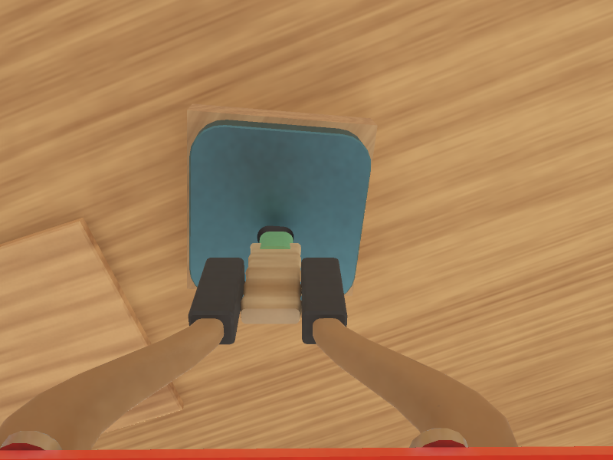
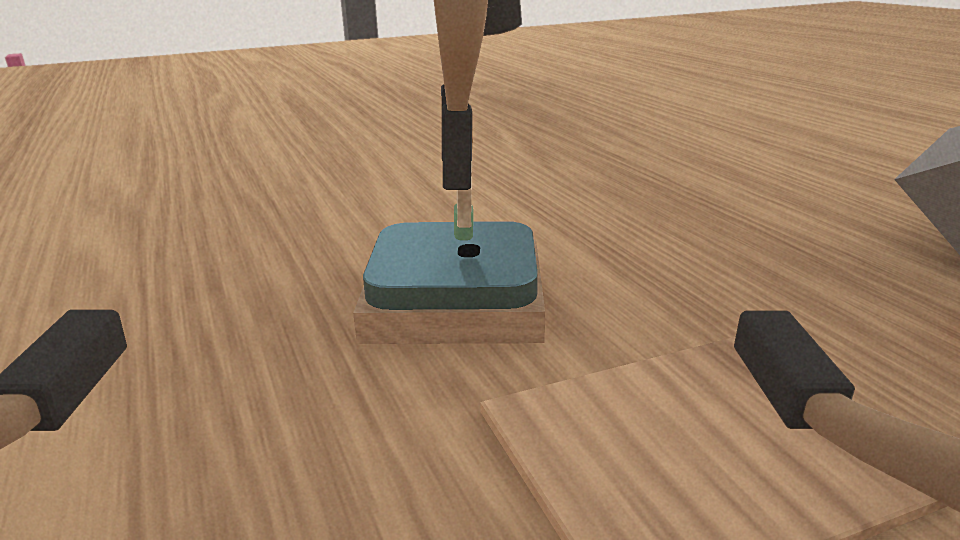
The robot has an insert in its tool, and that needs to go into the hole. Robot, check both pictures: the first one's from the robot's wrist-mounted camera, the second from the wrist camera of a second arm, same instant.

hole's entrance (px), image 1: [275, 237]
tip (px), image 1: [276, 240]
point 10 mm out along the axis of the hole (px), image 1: [276, 254]
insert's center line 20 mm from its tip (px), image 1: [273, 282]
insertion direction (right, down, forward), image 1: [-0.07, -0.39, 0.92]
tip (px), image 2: [463, 234]
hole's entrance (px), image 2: [468, 250]
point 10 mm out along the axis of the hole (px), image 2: [467, 218]
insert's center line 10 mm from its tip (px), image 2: [463, 202]
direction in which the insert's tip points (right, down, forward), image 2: [-0.02, 0.88, 0.48]
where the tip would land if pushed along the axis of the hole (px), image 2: [463, 250]
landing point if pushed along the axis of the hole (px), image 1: [276, 232]

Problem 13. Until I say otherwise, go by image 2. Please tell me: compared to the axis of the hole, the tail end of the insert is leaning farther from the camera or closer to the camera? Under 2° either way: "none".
closer

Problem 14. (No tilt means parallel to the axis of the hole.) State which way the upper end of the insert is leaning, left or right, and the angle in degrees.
Right, 2 degrees

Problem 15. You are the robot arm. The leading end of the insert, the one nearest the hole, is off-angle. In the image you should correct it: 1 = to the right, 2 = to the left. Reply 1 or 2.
1

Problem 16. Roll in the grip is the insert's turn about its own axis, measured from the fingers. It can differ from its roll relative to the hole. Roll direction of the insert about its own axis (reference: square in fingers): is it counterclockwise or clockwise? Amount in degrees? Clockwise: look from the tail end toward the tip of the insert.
0°

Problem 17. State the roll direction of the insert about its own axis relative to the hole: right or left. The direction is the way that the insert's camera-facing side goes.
right

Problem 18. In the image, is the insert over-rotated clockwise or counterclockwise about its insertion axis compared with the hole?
counterclockwise

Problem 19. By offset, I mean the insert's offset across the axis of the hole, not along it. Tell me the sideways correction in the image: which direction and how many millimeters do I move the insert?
Right, 1.4 mm

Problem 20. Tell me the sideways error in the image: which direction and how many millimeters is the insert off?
Left, 1.4 mm

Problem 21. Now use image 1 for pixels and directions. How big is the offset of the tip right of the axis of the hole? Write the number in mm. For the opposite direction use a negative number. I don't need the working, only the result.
0.2

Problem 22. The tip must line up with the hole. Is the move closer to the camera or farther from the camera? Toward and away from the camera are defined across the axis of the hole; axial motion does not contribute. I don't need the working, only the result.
farther

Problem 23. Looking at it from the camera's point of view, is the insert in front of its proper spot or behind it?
front
